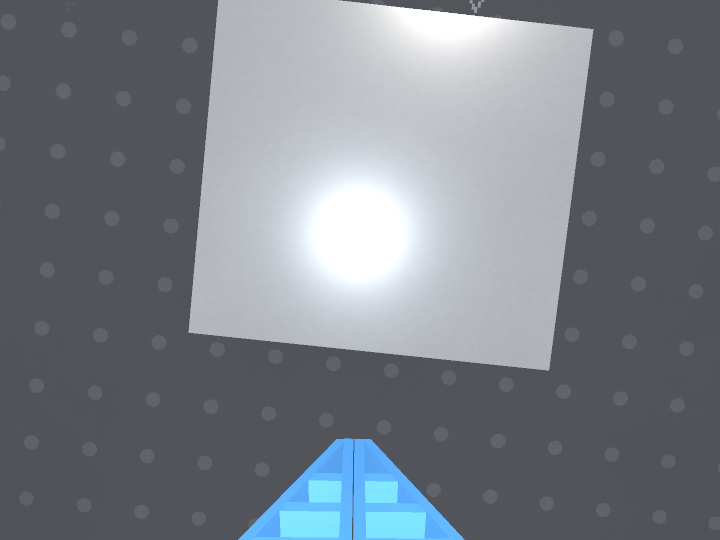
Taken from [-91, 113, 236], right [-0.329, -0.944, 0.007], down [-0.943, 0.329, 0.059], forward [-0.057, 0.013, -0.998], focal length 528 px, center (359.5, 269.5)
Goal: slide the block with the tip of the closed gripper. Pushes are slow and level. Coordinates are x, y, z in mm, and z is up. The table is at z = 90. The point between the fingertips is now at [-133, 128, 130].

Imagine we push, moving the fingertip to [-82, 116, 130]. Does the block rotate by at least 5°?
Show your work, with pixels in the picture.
The push goes from [353, 455] to [327, 199].
In the picture, it goes mostly up.
The center of mass is at [377, 201].
The push's line passes left of the center of mass.
Pushing up, left of the center of mass, turns it clockwise.
Answer: Yes.

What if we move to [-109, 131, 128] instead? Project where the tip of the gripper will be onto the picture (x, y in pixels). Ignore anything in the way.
[302, 346]

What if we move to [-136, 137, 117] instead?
[321, 456]
